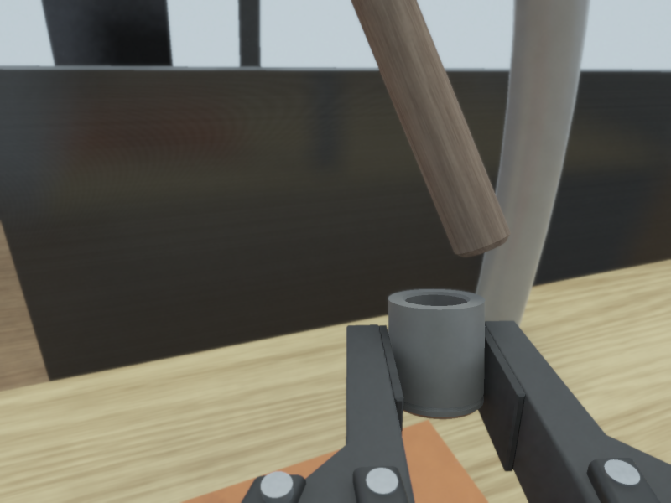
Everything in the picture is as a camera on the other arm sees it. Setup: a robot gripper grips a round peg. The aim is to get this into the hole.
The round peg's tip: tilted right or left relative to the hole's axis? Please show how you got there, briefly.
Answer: Tip at x=484, y=248
50 mm back along its center line: x=397, y=34
If it were straight, that would be at x=487, y=9
The difference has a component of 90.6 px left
At about 4.87 px/mm, that's 90.6 / 4.87 = 18.6 mm
Its rear end leans asin(18.6 / 50) = 22° that way, so its tip points right
=> Right

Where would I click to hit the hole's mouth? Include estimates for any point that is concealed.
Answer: x=435, y=298

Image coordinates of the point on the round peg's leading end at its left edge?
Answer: x=462, y=256

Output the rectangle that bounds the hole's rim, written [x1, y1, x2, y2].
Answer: [405, 292, 466, 305]

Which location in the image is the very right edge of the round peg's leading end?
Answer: x=506, y=240

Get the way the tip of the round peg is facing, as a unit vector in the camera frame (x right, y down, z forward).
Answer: [0.39, 0.92, 0.05]

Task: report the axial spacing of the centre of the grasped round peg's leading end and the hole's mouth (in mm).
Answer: 11.2

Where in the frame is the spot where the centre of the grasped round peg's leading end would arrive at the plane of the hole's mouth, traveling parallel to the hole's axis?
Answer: x=483, y=298
